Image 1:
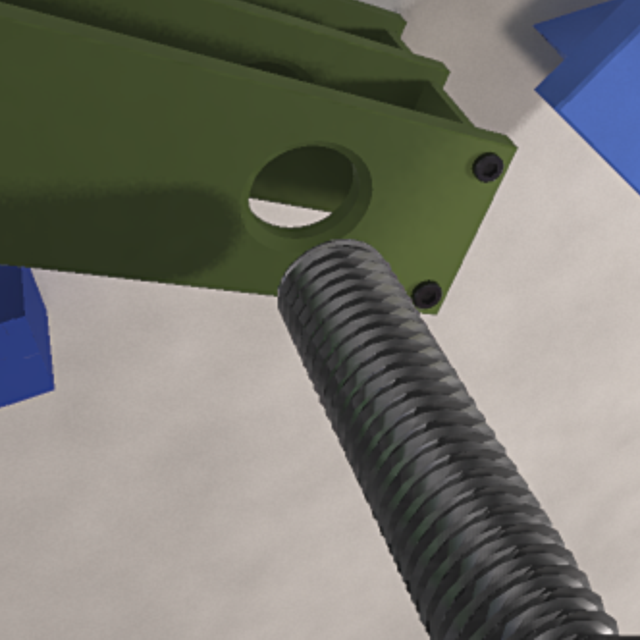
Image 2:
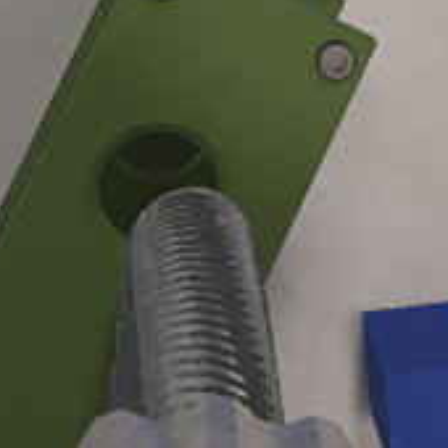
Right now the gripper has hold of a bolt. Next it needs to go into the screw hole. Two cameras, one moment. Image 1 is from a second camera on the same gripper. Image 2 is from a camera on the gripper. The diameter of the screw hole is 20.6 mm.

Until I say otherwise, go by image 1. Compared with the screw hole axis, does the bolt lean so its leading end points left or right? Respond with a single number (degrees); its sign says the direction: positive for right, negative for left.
-2
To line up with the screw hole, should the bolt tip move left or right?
Right
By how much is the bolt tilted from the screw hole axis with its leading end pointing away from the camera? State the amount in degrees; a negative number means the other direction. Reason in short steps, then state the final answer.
If it were straight, the bolt would be seen about 38° from end-on
It's seen about 38° from end-on
Its rear end leans 38 - 38 = 0°
Final answer: 0
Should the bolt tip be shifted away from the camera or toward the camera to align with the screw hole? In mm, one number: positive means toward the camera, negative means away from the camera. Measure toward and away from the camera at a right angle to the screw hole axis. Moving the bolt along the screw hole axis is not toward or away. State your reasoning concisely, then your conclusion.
Image 1: leading end at [332, 283], screw hole at [308, 198]
Image 2: leading end at [192, 250], screw hole at [158, 196]
Let g be the gap along the axis, d the offset away from image 1's camera, and s the offset to the right in image 1
s ≈ -2.8 mm
In image 1 it looks 15.7 mm out along the axis: 0.55 g + 0.84 d + 0.01 s = 15.7
In image 2 it looks 5.3 mm across the axis (right is positive): 0.96 d - 0.29 s = 5.3
Solving: g = 21.5 mm, d = 4.7 mm
Final answer: 4.7
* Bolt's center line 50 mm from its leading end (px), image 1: [434, 471]
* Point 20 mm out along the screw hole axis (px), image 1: [336, 253]
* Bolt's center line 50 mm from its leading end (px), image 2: [195, 394]
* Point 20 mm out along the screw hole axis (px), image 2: [157, 238]
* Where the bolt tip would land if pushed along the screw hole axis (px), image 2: [189, 204]
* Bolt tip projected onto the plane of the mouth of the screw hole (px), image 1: [303, 222]
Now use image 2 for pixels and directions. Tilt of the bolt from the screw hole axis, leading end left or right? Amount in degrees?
Right, 1 degree
